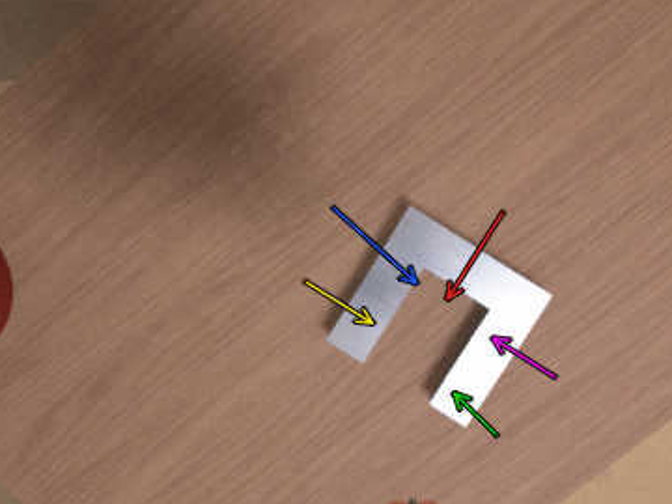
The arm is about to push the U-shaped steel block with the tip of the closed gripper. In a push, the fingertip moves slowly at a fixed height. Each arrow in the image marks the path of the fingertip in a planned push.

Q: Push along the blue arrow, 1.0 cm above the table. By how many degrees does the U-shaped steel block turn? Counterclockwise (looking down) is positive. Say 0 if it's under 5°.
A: 0
